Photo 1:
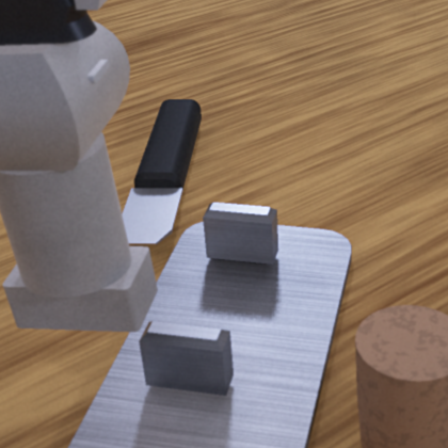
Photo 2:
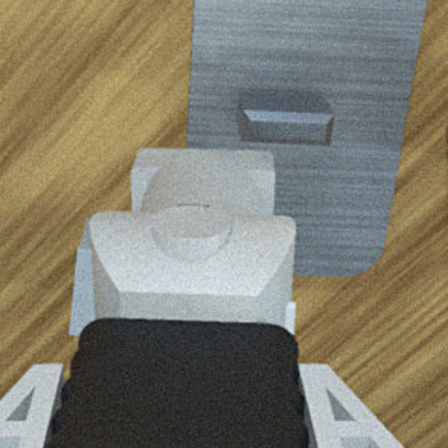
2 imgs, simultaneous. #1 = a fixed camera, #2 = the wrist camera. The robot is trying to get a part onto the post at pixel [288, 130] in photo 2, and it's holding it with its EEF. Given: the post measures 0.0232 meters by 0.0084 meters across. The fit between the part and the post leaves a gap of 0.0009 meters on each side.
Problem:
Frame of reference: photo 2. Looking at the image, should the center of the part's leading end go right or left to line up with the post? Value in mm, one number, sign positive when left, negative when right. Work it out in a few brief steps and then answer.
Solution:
Leading end at [204, 183], post at [288, 130]
Gap along the axis ≈ 12.8 mm
Pushed straight on, it lands at [203, 164]
Its miss has a component of 90.3 px left
Scale that way ≈ 3.92 px/mm
Offset = 90.3 / 3.92 = 23.0 mm
So: -23.0
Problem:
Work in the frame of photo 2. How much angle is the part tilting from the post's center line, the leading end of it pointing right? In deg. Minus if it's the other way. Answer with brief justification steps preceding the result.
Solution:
Leading end at [204, 183]
50 mm back along its center line: [194, 283]
If it were straight, that would be at [211, 285]
The difference has a component of 16.5 px left
At about 5.3 px/mm, that's 16.5 / 5.3 = 3.1 mm
Its tail end leans asin(3.1 / 50) = 4° that way, so its leading end points right
So: 4
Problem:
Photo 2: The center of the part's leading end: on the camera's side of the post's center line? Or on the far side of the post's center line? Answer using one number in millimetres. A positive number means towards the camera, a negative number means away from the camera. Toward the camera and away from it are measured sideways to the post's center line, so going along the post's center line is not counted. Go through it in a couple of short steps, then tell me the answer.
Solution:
Photo 2: leading end at [204, 183], post at [288, 130]
Photo 1: leading end at [88, 308], post at [184, 330]
Let g be the gap along the axis, d the offset away from photo 2's camera, and s the offset to the right in photo 2
s ≈ -23.0 mm
In photo 2 it looks 4.5 mm out along the axis: 0.34 g + 0.93 d + 0.15 s = 4.5
In photo 1 it looks 8.7 mm out along the axis: 0.76 g - 0.64 d - 0.06 s = 8.7
Solving: g = 12.9 mm, d = 3.8 mm
So: -3.8
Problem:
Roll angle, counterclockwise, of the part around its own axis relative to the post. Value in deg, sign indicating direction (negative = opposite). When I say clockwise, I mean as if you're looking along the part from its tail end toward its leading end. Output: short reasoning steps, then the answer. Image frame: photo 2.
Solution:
Across its leading end, its midline runs from [138, 181] to [271, 185]
Matched to the post, that would run from [138, 178] to [271, 187]
So it's rolled about 3° counterclockwise
So: 3
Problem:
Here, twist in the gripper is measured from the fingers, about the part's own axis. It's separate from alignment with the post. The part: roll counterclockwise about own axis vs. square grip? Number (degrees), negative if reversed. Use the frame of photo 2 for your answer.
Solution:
0
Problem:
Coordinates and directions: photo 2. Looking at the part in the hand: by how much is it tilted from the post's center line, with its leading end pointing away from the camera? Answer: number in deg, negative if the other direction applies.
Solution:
1
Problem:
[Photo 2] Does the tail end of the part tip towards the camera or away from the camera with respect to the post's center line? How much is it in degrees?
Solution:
1 degree towards
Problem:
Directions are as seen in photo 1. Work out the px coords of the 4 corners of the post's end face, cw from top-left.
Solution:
[152, 321], [220, 329], [216, 340], [147, 331]
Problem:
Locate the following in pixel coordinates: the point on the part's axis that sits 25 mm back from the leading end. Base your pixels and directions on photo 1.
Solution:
[66, 226]
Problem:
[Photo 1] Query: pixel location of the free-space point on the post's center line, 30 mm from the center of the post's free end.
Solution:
[173, 238]
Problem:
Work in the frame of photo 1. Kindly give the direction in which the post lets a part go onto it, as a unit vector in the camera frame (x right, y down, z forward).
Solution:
[0.03, 0.83, 0.56]
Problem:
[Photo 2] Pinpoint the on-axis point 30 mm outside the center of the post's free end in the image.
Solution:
[304, 174]
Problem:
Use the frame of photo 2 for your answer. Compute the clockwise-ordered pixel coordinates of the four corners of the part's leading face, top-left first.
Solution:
[137, 147], [273, 150], [269, 218], [139, 214]
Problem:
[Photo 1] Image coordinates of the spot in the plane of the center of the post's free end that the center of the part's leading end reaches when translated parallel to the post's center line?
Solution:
[96, 346]
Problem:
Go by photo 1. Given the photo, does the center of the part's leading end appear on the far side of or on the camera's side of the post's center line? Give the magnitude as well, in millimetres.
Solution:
0.1 mm to the camera's side
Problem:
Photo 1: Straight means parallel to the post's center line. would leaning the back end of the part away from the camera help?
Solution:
no
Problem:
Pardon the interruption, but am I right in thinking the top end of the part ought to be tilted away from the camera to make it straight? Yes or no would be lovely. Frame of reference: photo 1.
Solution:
No
